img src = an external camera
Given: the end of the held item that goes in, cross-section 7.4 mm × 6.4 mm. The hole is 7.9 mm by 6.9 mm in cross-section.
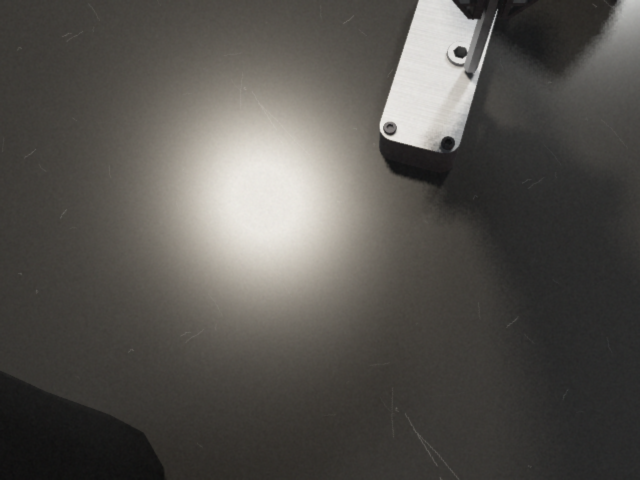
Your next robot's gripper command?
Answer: Tilt the held item's top 2 degrees left and 4 degrees closer to the camera, pivoting on its leading end. Roll it 16 degrees clockwise, as seen from its top. Shift the held item 6.5 mm left and 7.8 mm farther from the camera. Then push it straight in.
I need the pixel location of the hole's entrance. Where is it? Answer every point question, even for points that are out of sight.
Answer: (460, 52)
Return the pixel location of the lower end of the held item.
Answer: (470, 67)
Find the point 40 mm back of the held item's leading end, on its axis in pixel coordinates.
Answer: (486, 17)
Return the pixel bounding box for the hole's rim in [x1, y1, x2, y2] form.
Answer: [453, 45, 468, 58]
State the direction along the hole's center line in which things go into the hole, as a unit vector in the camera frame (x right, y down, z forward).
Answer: [0.06, 0.31, 0.95]
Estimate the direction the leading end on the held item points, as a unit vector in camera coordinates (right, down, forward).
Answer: [0.00, 0.37, 0.93]
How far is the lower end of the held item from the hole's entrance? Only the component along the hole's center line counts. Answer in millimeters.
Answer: 0.4 mm
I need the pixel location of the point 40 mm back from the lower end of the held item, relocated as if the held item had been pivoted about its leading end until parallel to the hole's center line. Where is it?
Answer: (481, 21)
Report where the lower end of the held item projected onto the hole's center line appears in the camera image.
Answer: (460, 51)
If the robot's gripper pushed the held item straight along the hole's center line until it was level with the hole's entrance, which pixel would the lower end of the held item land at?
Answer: (470, 68)
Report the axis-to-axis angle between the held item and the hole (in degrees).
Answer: 5 degrees
